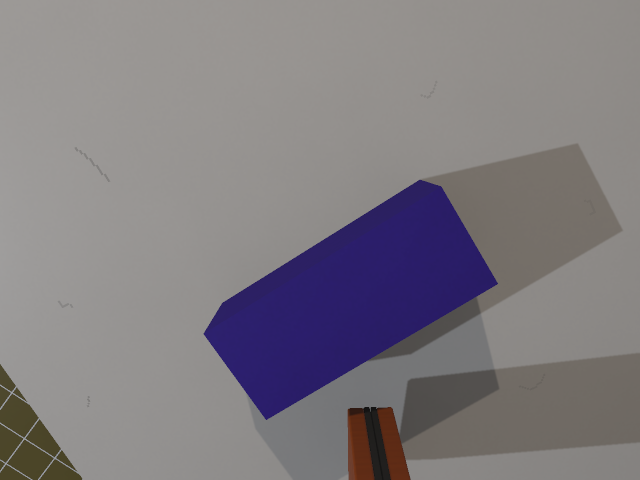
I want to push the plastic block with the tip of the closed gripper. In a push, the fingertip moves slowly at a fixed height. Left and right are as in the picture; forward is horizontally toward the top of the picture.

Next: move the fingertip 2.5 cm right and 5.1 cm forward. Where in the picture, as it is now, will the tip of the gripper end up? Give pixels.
(499, 222)

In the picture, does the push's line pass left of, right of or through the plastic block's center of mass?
Right of it

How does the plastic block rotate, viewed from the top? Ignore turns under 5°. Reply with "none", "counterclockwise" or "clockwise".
counterclockwise
